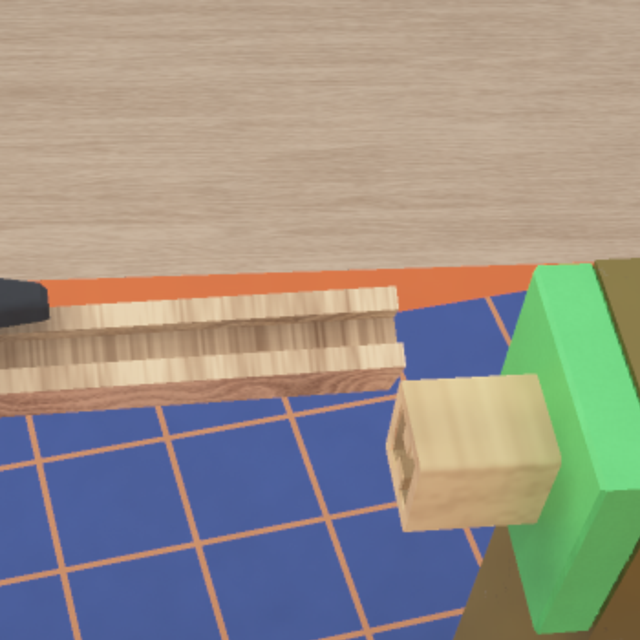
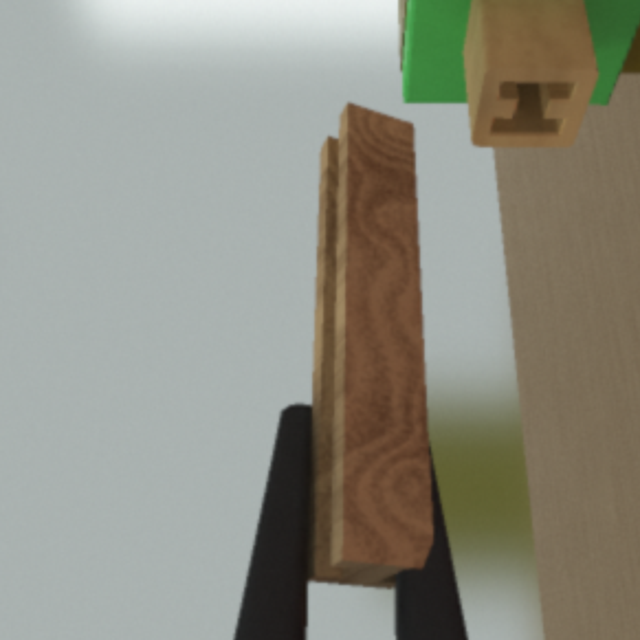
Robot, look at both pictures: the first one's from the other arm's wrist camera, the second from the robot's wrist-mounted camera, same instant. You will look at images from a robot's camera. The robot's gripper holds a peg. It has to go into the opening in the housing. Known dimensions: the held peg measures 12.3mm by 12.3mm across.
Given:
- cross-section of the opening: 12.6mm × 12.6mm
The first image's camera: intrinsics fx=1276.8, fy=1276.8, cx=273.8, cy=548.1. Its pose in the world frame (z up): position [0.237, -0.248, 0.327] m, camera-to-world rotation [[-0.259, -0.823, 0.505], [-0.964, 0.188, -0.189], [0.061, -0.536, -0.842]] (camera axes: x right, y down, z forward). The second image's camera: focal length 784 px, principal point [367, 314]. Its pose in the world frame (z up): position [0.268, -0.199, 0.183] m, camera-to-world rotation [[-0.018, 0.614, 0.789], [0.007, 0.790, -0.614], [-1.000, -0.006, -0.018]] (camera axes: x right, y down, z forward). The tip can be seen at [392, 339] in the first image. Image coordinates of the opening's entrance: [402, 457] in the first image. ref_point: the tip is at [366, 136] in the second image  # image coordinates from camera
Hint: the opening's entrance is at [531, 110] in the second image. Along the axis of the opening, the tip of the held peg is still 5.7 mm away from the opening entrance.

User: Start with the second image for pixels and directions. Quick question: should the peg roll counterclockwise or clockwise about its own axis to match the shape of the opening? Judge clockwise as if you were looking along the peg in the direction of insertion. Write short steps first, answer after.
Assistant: Across its tip, its midline runs from [333, 126] to [397, 146]
Matched to the opening, that would run from [331, 136] to [401, 136]
So it's rolled about 23° clockwise
Answer: counterclockwise

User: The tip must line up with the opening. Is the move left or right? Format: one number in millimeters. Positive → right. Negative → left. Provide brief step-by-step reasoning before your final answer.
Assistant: Tip at [366, 136], opening at [531, 110]
Gap along the axis ≈ 5.7 mm
Pushed straight in, it lands at [366, 112]
Its miss has a component of 165.3 px left
Scale that way ≈ 5.64 px/mm
Offset = 165.3 / 5.64 = 29.3 mm
Answer: 29.3

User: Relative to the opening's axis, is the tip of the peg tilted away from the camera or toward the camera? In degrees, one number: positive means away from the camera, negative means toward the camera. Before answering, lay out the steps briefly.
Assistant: If it were straight, the peg would be seen about 48° from end-on
It's seen about 46° from end-on
Its rear end leans 48 - 46 = 2° toward the camera, so its tip points away from the camera
Answer: 2

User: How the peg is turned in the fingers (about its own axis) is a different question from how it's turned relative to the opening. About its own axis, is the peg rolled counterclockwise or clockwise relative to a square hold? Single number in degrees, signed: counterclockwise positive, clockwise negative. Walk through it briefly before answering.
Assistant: Across its tip, its midline runs from [333, 126] to [397, 146]
Square in the fingers, that would run from [331, 136] to [401, 136]
So it's rolled about 23° clockwise
Answer: -23
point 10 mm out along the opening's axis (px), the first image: [344, 460]
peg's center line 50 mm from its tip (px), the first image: [61, 361]
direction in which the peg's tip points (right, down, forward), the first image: [0.99, -0.08, 0.13]
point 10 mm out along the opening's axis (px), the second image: [538, 153]
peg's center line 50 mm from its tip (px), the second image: [367, 396]
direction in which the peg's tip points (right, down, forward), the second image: [0.00, -0.86, 0.51]
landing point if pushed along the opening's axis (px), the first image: [429, 337]

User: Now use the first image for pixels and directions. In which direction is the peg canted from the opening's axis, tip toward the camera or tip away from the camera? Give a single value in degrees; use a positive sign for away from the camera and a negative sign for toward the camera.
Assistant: 1
